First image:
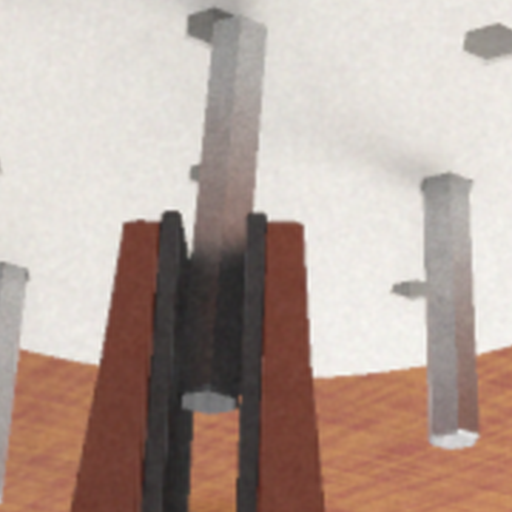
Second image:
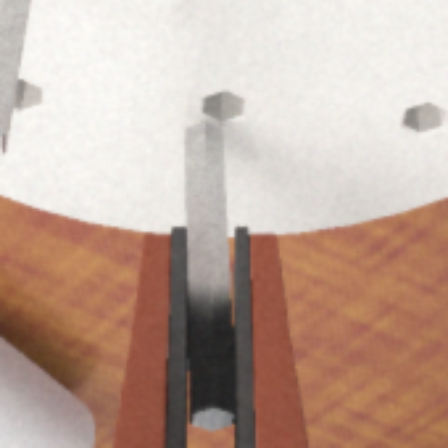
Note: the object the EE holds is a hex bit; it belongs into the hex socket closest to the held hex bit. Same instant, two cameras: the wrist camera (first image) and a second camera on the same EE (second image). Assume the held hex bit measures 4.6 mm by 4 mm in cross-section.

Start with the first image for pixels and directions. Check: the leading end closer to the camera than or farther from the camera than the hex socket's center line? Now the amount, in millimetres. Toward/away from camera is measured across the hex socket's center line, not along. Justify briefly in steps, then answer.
The first image: leading end at (240, 31), hex socket at (214, 29)
The second image: leading end at (203, 133), hex socket at (223, 108)
Let g be the gap along the axis, d the offset away from the first image's camera, and s the offset to the right in the first image
s ≈ 2.0 mm
In the first image it looks 0.0 mm out along the axis: 0.81 g + 0.59 d - 0.01 s = 0.0
In the second image it looks 2.6 mm out along the axis: 0.75 g - 0.66 d - 0.07 s = 2.6
Solving: g = 1.7 mm, d = -2.3 mm
So: 2.3 mm closer

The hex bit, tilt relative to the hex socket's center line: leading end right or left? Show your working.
Leading end at (240, 31)
30 mm back along its center line: (208, 394)
If it were straight, that would be at (224, 401)
The difference has a component of 16.1 px left
At about 15.14 px/mm, that's 16.1 / 15.14 = 1.1 mm
Its tail end leans asin(1.1 / 30) = 2° that way, so its leading end points right
So: right

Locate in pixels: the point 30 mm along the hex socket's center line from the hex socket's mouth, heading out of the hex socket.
(195, 389)

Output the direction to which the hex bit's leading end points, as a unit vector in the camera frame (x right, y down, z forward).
[0.05, -0.89, 0.46]

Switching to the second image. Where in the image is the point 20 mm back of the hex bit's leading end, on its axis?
(209, 306)

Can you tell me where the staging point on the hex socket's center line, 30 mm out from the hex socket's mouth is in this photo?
(226, 374)

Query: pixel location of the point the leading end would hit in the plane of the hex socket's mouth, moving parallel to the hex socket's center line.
(203, 121)

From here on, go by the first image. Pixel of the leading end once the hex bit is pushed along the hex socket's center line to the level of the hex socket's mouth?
(241, 13)
